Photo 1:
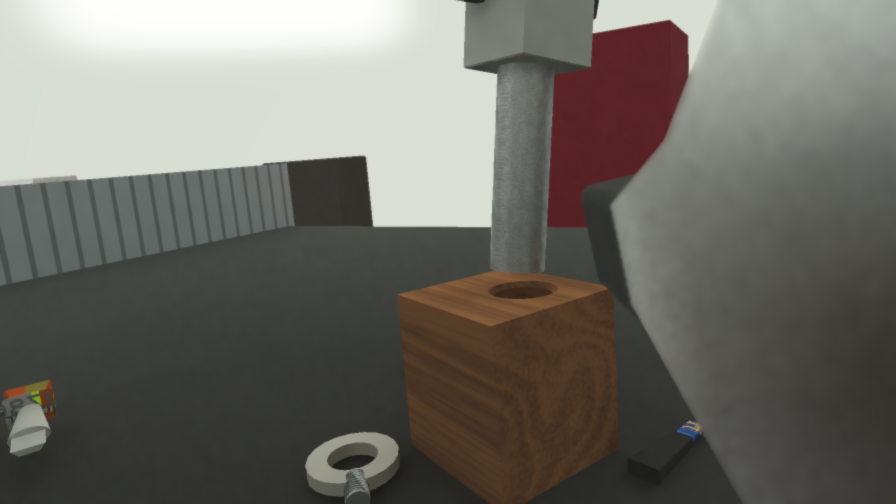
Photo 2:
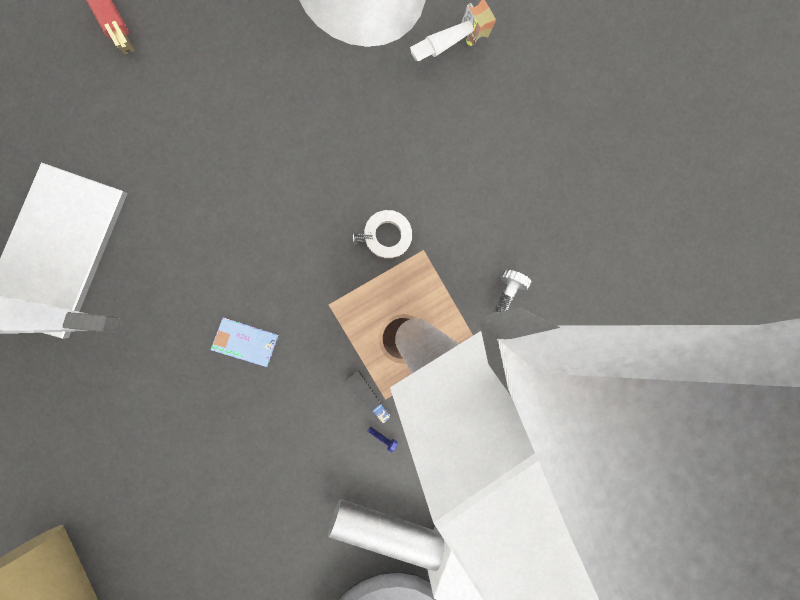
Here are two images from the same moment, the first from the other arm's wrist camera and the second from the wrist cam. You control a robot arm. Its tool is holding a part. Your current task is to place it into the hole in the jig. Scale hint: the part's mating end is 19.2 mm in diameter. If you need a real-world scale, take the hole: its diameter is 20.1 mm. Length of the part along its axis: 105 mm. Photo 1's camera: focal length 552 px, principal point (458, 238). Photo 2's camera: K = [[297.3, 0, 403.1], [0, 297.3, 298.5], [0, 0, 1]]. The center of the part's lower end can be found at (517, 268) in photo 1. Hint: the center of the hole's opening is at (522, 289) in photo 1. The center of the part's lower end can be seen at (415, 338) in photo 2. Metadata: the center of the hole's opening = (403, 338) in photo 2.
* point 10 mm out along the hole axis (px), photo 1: (520, 260)
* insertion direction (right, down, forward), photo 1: [0.08, 0.98, 0.16]
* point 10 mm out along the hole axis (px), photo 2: (406, 341)
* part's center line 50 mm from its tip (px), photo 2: (450, 376)
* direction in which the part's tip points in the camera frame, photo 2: [-0.17, -0.09, 0.98]
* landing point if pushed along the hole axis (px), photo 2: (413, 337)
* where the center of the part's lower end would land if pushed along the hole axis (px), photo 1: (518, 286)
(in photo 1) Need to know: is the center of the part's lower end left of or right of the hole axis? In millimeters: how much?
left, 1 mm
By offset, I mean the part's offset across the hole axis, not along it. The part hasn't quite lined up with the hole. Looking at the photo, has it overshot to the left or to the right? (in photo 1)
It has overshot to the left.
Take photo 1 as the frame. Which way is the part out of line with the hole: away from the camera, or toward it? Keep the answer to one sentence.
It is out of line away from the camera.
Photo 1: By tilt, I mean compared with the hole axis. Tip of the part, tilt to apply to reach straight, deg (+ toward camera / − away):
-4°
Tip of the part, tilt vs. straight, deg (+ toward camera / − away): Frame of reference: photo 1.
4°
